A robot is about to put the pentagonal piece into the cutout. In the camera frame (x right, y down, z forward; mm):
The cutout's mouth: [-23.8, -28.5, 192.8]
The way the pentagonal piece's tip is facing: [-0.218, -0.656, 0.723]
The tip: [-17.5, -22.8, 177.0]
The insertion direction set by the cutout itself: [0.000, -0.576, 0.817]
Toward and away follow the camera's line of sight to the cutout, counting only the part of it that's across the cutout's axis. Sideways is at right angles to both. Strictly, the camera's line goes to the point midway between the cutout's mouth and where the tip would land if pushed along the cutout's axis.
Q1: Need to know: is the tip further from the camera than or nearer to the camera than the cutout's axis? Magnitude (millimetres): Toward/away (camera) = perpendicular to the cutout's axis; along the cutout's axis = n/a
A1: 5.8 mm nearer
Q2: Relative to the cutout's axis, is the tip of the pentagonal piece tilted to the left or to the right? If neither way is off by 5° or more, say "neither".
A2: Left
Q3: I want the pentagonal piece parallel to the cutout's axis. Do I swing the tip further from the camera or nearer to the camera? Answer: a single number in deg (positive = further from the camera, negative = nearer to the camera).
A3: 3.8
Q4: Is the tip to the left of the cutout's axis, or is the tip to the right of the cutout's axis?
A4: Right
